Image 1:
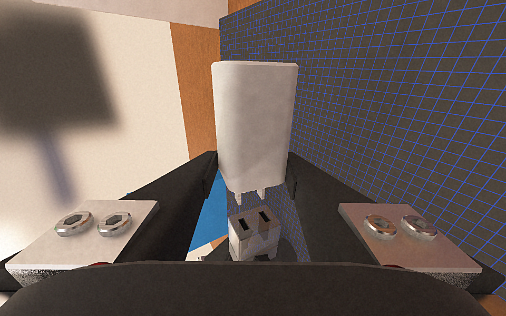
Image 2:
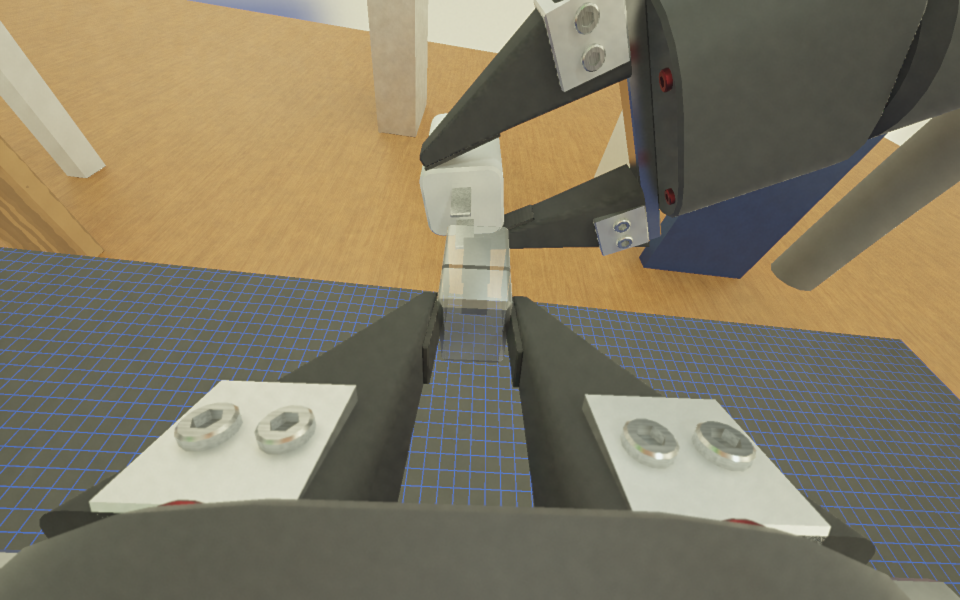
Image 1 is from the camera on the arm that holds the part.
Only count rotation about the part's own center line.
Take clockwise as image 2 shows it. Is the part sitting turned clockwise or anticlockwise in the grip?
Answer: Clockwise
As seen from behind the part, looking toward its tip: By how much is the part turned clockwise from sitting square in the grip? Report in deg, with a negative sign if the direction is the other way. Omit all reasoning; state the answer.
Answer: -21
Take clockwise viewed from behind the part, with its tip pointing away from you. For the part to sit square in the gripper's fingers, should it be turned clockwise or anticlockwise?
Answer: Clockwise
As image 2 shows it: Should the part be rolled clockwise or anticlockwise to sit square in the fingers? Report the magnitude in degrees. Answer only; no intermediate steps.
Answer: 21 degrees anticlockwise
